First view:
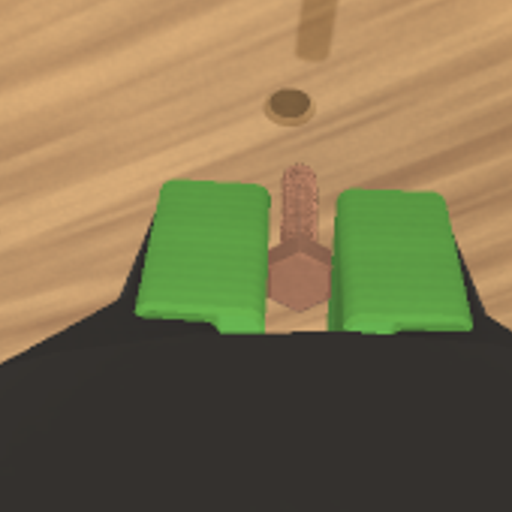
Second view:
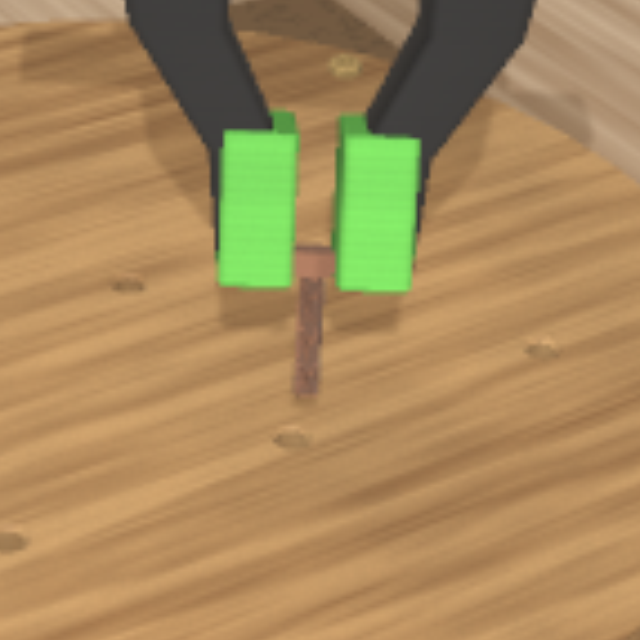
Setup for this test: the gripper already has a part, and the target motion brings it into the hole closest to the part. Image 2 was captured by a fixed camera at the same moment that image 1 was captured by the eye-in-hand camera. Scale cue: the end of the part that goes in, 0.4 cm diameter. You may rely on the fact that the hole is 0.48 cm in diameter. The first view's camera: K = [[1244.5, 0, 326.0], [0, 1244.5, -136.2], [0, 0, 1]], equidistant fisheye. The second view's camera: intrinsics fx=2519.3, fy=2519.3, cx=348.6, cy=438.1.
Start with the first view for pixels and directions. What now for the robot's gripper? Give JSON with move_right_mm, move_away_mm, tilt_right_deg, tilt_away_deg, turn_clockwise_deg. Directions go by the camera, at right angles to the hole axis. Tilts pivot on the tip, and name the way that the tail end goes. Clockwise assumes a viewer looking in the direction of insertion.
{"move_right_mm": -1.3, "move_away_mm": -1.9, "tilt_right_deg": 0, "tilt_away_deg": 19, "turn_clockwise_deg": 0}
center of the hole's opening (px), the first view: (289, 107)
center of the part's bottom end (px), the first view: (299, 178)
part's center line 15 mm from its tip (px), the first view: (299, 248)
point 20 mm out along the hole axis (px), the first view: (286, 237)
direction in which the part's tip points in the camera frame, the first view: [-0.02, -0.24, 0.97]
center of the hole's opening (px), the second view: (292, 437)
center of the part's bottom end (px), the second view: (305, 393)
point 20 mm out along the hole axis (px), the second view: (300, 327)
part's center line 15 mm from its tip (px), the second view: (310, 294)
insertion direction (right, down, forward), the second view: [-0.08, 0.80, 0.60]
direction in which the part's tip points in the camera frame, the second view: [-0.06, 0.95, 0.31]
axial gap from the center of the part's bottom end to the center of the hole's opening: 0.96 cm
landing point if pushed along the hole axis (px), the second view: (301, 445)
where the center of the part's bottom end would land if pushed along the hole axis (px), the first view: (300, 119)
